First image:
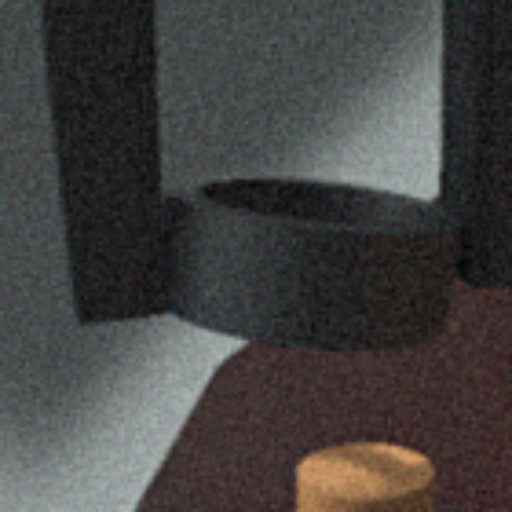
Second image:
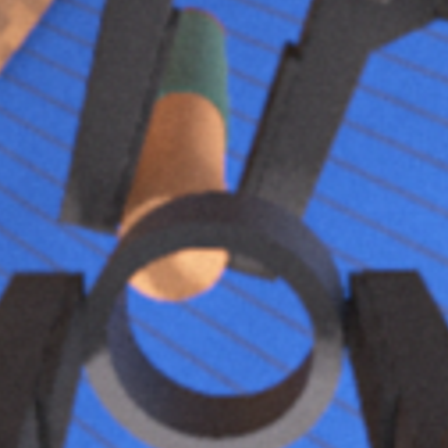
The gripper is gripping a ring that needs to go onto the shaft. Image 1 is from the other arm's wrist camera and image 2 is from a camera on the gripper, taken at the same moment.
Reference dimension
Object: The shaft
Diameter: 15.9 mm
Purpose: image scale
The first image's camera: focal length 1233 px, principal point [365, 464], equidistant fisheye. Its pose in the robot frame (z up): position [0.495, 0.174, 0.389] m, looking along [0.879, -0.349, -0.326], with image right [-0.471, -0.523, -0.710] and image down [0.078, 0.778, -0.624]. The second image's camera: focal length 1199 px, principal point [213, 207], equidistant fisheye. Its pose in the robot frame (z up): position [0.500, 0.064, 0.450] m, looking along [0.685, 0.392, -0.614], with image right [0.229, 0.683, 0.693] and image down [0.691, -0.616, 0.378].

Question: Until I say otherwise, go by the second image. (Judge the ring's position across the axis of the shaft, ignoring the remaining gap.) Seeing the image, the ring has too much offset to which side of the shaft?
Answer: The right
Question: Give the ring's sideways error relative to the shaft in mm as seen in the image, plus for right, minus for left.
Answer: +7 mm
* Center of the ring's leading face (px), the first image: [301, 308]
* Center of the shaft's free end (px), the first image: [365, 470]
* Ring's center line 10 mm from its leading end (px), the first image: [312, 219]
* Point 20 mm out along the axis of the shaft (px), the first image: [365, 305]
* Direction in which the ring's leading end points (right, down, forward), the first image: [-0.12, 0.92, 0.36]
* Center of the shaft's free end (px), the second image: [171, 249]
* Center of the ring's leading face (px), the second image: [222, 308]
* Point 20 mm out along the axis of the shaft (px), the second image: [166, 305]
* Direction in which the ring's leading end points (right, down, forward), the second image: [0.13, -0.32, 0.94]
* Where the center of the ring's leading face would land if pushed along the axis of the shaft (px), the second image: [221, 251]
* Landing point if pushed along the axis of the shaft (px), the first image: [305, 476]
